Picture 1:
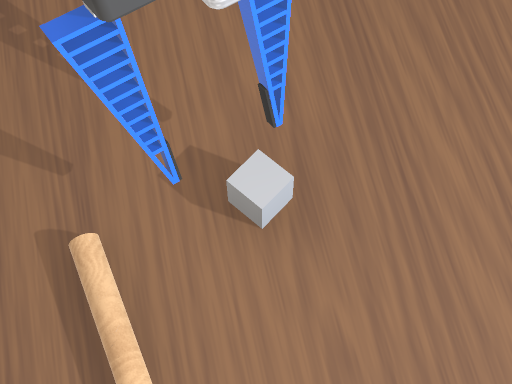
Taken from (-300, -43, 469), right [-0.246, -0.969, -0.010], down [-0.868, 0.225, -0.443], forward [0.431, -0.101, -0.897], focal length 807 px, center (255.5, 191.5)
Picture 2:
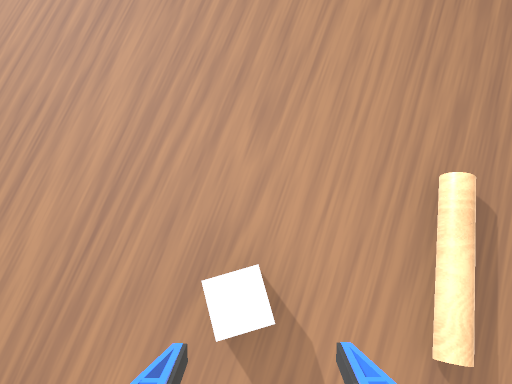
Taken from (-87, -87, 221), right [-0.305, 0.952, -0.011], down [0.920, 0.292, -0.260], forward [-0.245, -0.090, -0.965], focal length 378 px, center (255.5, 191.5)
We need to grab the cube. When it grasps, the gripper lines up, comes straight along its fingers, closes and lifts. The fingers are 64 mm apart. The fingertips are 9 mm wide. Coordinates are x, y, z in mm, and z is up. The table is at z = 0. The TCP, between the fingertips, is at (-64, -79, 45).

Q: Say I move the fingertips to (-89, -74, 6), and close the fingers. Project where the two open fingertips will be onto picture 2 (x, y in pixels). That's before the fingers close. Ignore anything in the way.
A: (225, 299) and (343, 299)

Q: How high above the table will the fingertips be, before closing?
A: 6 mm

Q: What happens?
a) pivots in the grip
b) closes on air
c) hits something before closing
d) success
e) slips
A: c

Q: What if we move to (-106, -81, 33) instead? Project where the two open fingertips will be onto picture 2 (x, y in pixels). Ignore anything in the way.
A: (218, 260) and (348, 259)

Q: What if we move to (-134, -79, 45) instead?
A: (238, 204) and (372, 202)

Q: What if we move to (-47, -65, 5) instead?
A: (215, 383) and (338, 382)
